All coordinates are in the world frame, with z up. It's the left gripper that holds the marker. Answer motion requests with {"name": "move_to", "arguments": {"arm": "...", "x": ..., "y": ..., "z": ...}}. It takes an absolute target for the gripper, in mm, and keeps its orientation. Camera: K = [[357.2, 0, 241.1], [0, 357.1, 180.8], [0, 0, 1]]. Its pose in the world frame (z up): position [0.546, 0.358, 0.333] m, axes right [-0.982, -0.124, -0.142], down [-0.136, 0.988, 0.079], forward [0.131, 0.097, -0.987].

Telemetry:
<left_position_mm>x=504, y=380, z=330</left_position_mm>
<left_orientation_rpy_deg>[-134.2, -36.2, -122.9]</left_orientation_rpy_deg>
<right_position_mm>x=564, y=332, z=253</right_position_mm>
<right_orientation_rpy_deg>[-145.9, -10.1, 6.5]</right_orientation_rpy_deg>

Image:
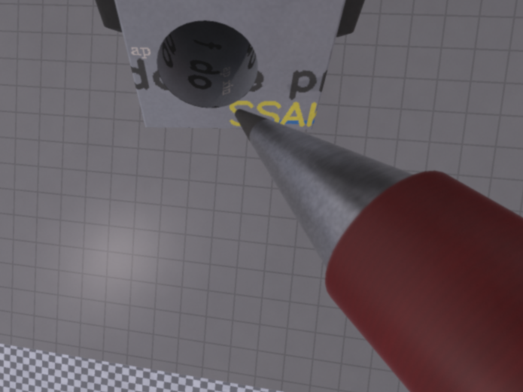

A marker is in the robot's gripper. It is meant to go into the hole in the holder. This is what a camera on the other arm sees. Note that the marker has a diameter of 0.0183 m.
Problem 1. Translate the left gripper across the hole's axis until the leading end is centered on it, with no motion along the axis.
{"name": "move_to", "arguments": {"arm": "left", "x": 510, "y": 378, "z": 334}}
